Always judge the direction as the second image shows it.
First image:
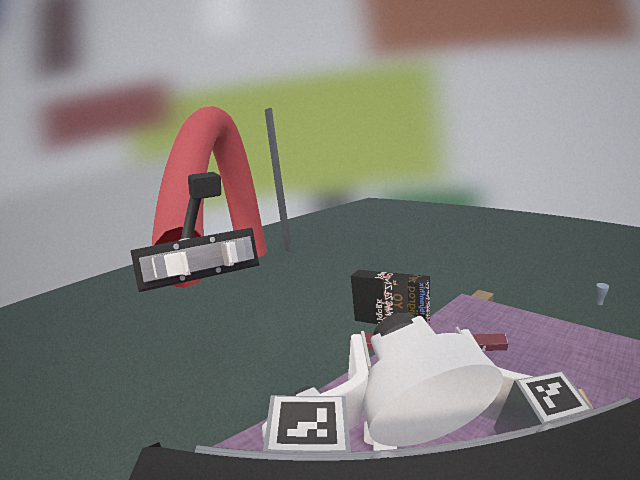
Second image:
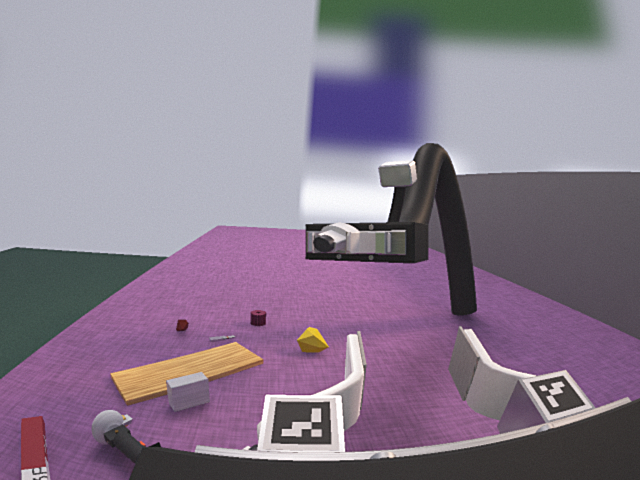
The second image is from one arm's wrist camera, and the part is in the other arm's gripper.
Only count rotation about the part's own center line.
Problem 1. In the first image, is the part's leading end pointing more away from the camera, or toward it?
away
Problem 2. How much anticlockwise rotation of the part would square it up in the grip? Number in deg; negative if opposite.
+24
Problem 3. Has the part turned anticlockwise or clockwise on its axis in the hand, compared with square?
clockwise
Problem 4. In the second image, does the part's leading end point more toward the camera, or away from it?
toward
